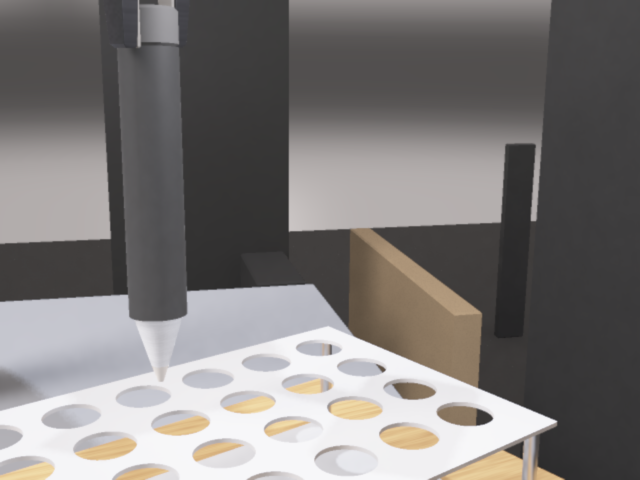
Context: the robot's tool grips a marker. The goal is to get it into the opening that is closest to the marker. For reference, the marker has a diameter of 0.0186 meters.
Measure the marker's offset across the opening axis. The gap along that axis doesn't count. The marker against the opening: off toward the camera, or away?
away

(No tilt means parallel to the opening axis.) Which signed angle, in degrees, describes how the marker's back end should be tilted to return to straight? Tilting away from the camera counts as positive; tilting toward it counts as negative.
-4°

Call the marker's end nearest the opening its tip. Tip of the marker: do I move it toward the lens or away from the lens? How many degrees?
Away from the lens, 4°

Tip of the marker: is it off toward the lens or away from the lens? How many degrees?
Toward the lens, 4°

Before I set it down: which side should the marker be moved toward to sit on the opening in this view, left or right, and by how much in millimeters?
Right, 6.0 millimeters
